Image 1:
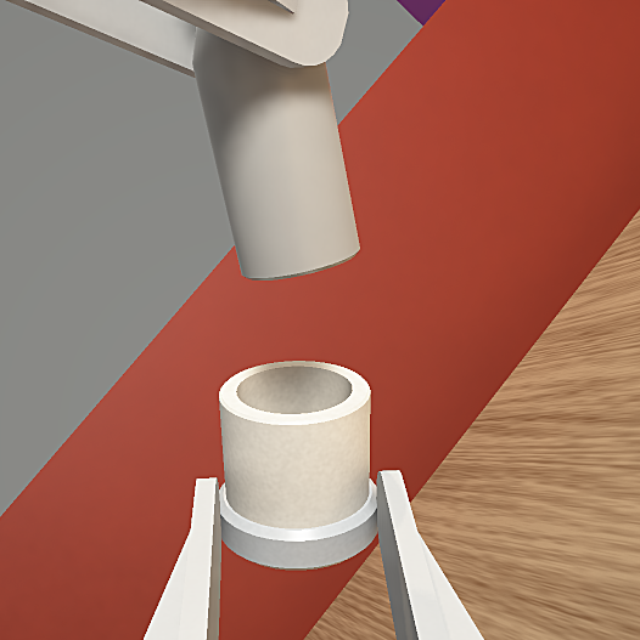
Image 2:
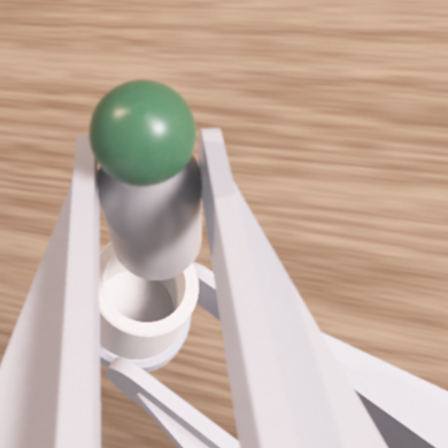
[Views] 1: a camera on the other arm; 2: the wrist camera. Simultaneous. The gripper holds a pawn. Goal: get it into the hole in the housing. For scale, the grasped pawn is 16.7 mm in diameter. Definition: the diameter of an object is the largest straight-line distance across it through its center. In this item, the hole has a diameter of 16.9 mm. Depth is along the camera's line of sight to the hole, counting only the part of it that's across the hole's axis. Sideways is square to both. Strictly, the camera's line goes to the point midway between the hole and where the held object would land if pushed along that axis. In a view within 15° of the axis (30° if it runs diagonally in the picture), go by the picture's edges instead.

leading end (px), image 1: (301, 263)
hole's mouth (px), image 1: (294, 388)
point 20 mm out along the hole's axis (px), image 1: (290, 254)
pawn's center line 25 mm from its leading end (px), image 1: (261, 74)
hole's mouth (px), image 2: (144, 281)
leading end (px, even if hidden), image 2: (156, 237)
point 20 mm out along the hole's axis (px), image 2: (159, 243)
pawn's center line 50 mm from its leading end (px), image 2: (141, 122)
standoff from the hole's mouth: 18.3 mm
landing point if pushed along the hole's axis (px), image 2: (143, 272)
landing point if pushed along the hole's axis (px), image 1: (304, 384)
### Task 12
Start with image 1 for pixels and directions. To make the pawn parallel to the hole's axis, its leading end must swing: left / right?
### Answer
left
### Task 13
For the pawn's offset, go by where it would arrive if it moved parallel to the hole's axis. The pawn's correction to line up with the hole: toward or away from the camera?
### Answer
Toward
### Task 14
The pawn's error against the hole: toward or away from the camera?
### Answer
Away
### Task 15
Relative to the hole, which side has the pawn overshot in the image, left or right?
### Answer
Right
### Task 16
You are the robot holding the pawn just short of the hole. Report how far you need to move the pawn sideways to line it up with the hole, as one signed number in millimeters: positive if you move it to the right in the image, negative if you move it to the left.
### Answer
-1.4 mm
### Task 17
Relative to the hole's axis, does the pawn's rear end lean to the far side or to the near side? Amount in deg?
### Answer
far side, 6 deg
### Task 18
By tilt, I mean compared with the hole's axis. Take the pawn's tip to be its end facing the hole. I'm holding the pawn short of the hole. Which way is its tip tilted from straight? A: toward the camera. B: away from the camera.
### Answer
A
